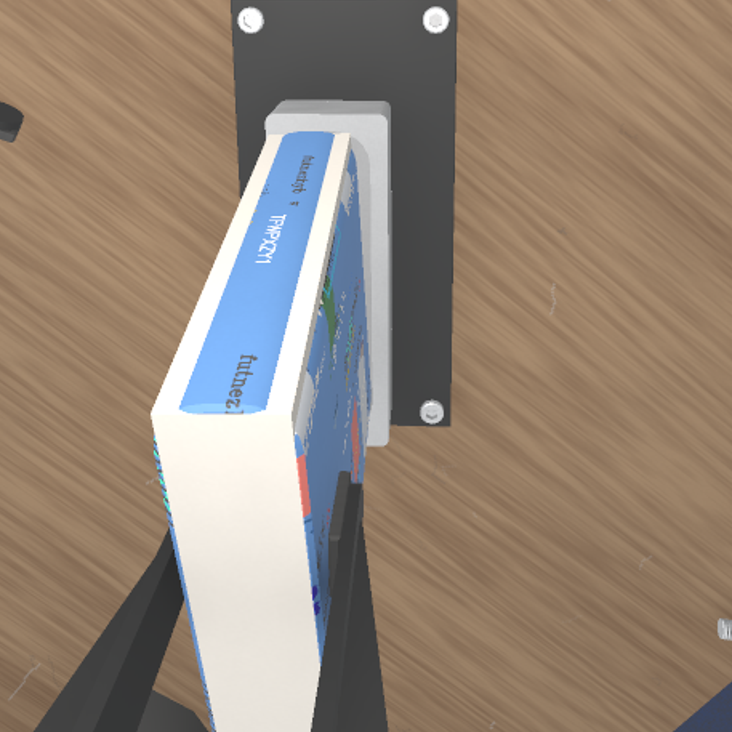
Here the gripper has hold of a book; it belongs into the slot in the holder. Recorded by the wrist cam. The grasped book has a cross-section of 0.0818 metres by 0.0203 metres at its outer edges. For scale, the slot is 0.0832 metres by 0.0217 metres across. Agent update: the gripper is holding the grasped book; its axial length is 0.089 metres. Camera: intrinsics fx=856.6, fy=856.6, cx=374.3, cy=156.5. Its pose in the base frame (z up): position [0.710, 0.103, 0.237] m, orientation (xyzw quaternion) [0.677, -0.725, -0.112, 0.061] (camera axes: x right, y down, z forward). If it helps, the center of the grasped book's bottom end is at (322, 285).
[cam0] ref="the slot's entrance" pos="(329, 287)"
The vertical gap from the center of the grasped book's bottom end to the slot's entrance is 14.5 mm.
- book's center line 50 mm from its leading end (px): (292, 434)
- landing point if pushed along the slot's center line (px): (329, 263)
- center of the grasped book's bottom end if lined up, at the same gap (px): (322, 311)
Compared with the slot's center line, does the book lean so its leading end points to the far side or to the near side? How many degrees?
near side, 11 deg
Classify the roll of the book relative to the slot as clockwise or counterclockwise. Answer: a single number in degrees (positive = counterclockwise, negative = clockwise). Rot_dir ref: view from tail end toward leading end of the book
+2
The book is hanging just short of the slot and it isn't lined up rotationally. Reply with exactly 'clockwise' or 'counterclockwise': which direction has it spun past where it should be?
counterclockwise
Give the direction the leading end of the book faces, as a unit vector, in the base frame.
[0.19, -0.01, -0.98]
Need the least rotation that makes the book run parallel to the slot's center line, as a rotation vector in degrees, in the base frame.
[1, 11, 0]
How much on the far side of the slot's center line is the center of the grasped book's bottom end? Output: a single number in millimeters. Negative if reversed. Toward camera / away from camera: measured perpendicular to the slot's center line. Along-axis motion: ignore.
-6.6
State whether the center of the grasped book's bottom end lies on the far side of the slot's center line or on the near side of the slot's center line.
near side
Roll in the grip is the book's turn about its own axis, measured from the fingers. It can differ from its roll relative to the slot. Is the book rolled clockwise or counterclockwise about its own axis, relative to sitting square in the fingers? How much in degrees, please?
counterclockwise, 2 deg
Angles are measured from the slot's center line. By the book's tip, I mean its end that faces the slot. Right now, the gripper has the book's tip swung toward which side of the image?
Left
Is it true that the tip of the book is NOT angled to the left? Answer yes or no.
no
